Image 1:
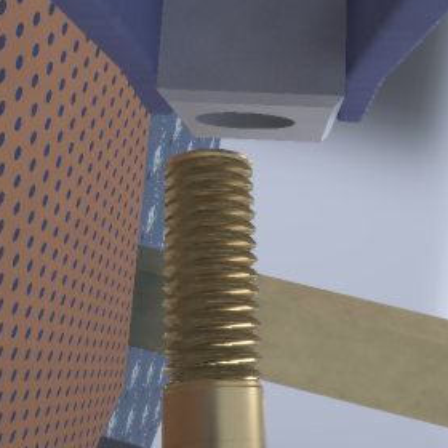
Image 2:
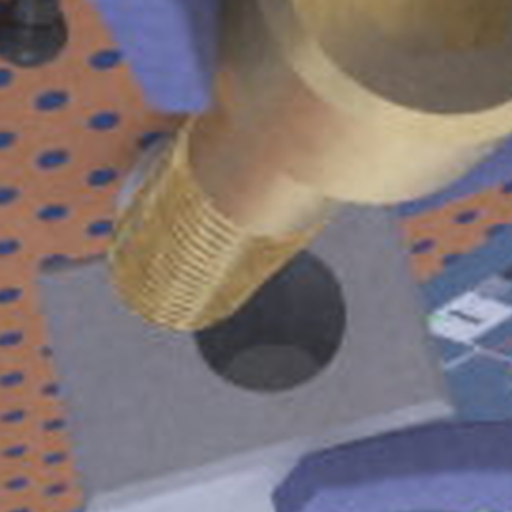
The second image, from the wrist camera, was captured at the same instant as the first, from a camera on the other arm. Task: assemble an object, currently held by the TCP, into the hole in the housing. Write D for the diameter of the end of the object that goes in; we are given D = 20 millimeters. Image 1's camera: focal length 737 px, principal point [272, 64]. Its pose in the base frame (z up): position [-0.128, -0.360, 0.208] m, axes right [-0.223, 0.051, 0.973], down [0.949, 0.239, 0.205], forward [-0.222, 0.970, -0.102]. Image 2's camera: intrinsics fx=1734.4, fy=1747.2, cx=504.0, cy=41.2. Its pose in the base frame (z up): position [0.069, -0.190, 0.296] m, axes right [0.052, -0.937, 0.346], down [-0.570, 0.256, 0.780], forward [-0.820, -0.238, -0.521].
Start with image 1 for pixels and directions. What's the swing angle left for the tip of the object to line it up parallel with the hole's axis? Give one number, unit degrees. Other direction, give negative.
-5

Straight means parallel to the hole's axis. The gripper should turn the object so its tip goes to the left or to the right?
So the tip goes to the right.

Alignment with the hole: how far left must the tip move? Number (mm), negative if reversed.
-7.4

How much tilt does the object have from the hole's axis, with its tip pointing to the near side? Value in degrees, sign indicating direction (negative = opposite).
-15

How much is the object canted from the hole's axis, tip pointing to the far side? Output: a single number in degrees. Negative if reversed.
15

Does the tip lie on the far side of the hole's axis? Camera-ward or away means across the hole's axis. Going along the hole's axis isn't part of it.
Yes

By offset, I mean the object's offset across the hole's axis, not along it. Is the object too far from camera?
Yes
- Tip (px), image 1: [208, 164]
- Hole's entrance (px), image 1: [245, 121]
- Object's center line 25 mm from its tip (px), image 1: [210, 278]
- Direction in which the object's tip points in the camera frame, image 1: [-0.06, -0.87, 0.48]
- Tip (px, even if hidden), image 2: [179, 260]
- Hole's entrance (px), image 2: [269, 315]
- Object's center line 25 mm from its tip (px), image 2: [225, 206]
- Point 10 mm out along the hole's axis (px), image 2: [268, 294]
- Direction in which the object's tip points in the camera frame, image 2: [-0.39, 0.37, 0.85]
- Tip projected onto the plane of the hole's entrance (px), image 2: [182, 278]
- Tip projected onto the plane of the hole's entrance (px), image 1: [210, 127]

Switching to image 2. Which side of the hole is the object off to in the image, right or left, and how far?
Left, 11.2 mm

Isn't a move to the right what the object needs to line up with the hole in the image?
Yes

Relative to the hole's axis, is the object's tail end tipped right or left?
Right

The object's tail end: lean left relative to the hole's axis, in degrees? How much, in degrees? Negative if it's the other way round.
-16
